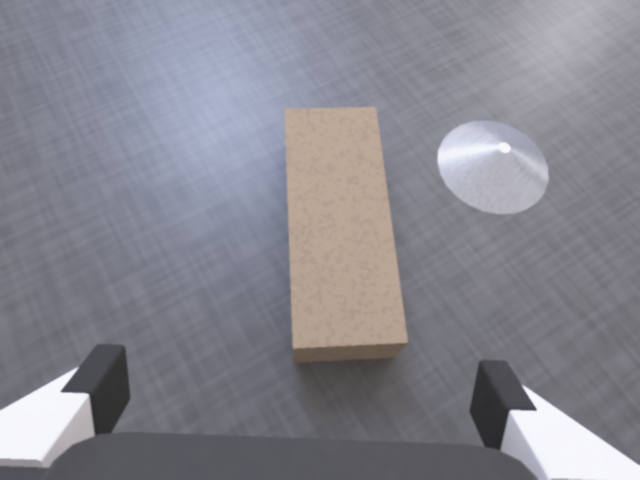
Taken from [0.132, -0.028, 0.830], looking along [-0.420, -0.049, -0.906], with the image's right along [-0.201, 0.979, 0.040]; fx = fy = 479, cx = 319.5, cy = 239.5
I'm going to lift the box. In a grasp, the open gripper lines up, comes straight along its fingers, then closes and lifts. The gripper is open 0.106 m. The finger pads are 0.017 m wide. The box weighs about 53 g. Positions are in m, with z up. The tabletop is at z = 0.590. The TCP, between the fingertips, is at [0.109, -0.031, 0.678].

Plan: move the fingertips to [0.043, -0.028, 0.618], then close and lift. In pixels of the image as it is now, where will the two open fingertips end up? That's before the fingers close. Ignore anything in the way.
[226, 258] and [448, 268]

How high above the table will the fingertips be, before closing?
0.028 m

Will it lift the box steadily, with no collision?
Yes.

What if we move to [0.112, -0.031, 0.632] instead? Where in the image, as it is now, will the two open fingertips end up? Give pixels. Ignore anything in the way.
[163, 402] and [434, 412]

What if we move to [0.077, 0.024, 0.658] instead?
[325, 326] and [610, 339]

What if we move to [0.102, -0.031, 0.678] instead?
[136, 350] and [474, 364]

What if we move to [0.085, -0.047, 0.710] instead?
[67, 250] and [461, 268]

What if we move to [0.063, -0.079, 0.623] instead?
[103, 270] and [337, 280]
